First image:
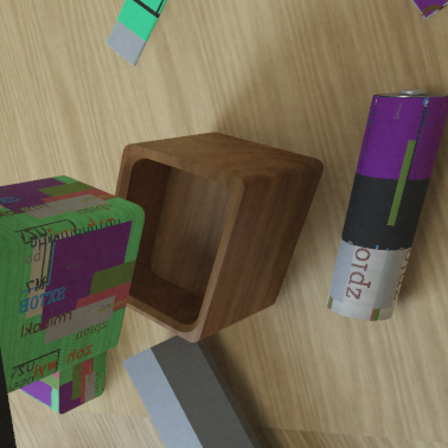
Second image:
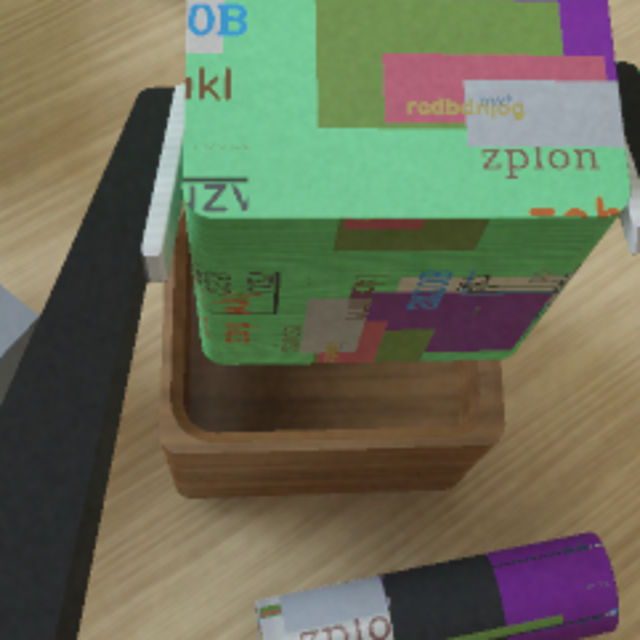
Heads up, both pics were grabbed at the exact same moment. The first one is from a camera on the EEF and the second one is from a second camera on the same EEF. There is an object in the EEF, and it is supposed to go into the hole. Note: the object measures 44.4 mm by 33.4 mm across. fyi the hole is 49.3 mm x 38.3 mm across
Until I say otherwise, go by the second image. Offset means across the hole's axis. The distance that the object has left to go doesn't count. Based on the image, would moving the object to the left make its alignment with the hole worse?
No
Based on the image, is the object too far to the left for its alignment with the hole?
No
